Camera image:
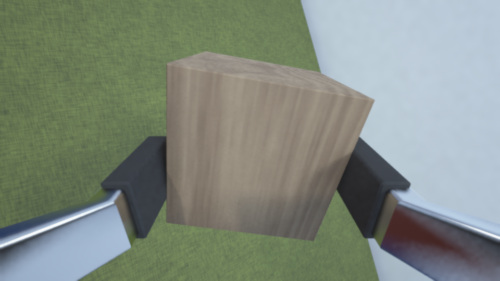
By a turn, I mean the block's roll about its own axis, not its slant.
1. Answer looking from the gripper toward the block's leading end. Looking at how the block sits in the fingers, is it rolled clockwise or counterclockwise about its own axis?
clockwise

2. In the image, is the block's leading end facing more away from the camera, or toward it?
away

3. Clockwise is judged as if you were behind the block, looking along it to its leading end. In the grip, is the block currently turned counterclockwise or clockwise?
clockwise

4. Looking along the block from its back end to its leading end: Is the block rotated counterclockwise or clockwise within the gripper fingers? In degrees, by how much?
clockwise, 10 deg
